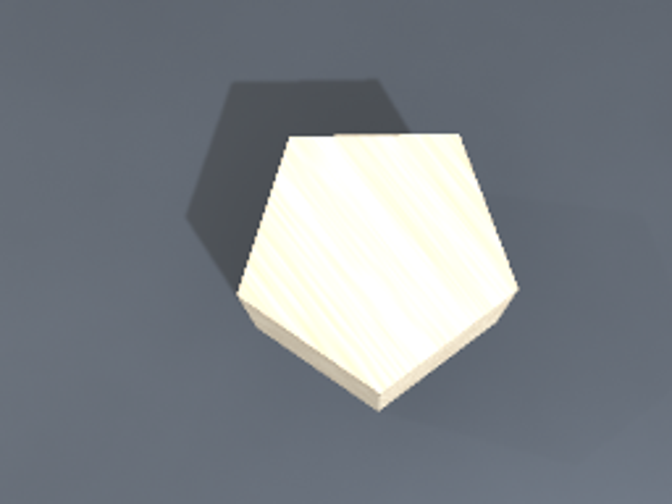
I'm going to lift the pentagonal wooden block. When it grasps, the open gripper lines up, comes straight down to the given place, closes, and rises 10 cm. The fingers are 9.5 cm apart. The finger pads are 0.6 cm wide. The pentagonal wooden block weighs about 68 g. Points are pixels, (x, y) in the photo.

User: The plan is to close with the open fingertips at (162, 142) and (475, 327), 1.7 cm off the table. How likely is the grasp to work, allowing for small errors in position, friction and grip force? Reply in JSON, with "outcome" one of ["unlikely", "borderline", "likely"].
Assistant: {"outcome": "borderline"}
